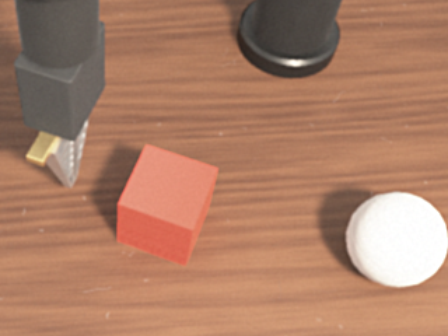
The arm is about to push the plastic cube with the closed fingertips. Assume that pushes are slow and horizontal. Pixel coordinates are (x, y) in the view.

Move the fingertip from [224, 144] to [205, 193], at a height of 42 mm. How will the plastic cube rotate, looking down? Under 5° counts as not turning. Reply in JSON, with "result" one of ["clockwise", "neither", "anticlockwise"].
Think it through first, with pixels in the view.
In the view, it goes mostly down.
The center of mass is at [166, 205]. Projected to the push's height, it's at [167, 194].
The push's line passes right of the center of mass.
Pushing down, right of the center of mass, turns it clockwise.
Answer: {"result": "clockwise"}
